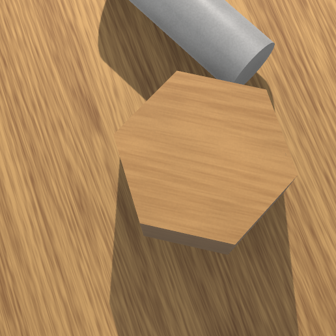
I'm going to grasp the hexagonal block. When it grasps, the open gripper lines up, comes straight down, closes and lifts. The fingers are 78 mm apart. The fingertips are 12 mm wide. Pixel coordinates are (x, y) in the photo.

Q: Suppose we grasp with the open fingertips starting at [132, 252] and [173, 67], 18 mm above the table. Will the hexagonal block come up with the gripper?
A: Yes
